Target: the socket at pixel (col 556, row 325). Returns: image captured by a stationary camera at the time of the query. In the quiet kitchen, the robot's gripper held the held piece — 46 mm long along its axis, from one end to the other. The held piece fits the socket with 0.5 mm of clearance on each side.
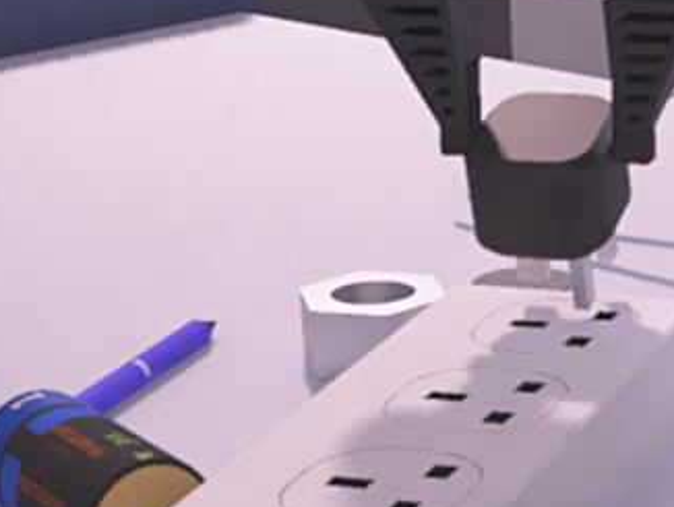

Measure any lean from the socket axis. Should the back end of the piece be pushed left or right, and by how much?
Right, 5°
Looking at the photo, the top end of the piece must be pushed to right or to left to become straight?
right
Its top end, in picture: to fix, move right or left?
right
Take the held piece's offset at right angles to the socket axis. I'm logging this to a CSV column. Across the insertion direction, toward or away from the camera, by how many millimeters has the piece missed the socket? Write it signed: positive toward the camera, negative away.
-20.3
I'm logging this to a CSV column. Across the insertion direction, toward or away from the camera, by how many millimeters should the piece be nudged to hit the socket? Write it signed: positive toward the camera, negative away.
20.3
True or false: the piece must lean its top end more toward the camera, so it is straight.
False
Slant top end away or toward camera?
away
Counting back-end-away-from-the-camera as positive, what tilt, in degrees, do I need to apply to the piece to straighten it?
15 degrees
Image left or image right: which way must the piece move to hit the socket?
Image left
